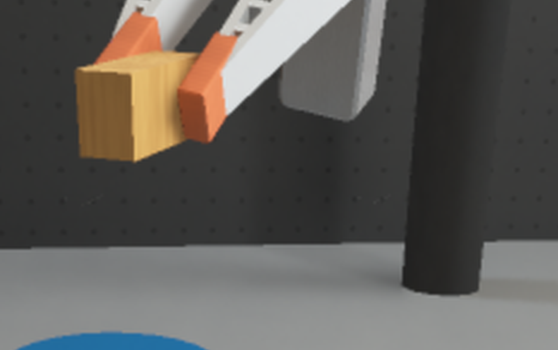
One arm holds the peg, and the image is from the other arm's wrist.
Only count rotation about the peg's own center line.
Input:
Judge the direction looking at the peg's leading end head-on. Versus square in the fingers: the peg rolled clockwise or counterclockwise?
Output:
counterclockwise
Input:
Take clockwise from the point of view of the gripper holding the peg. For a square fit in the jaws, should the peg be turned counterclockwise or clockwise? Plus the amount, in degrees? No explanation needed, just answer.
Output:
counterclockwise, 9°
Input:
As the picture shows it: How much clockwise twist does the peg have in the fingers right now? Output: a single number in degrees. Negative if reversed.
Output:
-9
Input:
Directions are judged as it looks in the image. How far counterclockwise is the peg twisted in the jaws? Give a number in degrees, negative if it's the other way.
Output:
9
